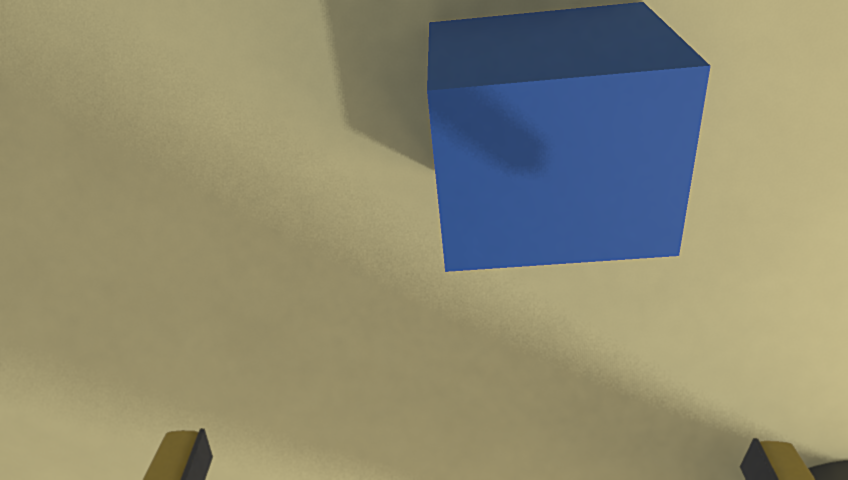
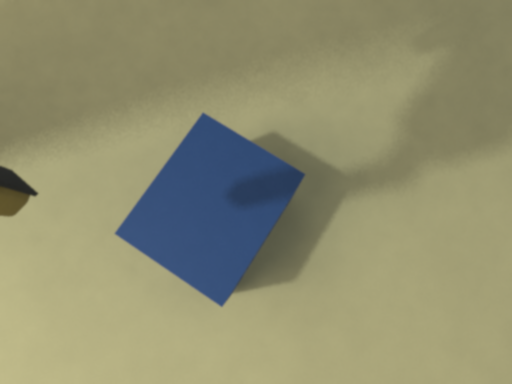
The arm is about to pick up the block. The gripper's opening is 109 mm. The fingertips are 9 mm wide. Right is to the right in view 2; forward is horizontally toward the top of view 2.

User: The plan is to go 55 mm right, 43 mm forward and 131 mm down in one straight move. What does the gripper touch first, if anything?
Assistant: The block
